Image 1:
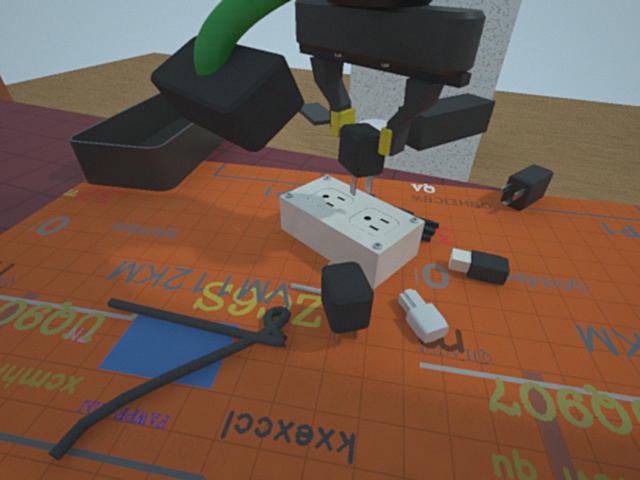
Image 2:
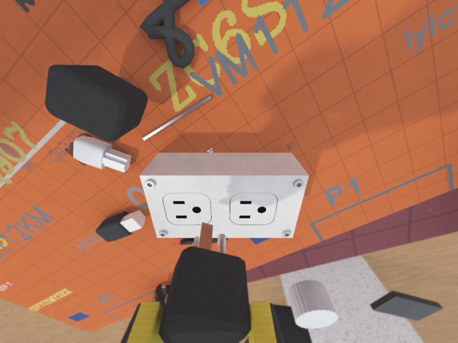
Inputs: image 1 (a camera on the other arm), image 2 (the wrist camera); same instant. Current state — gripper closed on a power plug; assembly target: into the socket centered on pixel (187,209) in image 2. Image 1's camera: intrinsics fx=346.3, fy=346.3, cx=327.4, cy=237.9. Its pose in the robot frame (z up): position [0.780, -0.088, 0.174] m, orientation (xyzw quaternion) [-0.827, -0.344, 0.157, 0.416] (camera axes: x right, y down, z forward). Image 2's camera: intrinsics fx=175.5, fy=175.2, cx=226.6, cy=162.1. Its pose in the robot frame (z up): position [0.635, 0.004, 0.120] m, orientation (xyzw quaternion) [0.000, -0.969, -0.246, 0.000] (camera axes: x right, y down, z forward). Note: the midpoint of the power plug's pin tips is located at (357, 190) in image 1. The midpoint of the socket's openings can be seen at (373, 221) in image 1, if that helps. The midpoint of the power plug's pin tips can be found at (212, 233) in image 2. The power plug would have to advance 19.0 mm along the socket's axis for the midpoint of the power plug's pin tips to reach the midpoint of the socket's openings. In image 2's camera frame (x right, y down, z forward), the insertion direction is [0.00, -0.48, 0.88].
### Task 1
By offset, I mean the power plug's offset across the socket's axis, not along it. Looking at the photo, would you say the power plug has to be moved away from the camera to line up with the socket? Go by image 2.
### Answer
Yes
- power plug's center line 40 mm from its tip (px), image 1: (363, 135)
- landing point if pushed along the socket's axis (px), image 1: (355, 212)
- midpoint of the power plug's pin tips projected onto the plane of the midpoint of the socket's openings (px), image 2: (214, 209)

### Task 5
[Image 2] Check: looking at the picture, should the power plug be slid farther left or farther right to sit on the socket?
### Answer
Farther left

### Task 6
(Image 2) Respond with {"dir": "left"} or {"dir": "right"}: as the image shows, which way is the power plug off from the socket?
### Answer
{"dir": "right"}
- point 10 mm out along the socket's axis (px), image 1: (375, 209)

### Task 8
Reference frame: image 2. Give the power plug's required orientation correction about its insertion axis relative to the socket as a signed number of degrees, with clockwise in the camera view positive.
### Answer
-22°

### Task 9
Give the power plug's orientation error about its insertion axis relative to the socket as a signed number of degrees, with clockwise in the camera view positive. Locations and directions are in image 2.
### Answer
22°
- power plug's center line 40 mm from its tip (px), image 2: (204, 324)

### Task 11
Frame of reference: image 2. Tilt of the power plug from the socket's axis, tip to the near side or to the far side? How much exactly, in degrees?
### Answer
near side, 2 degrees

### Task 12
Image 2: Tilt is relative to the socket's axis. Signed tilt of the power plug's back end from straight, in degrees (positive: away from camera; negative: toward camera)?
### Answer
+2°
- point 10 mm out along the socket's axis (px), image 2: (184, 221)
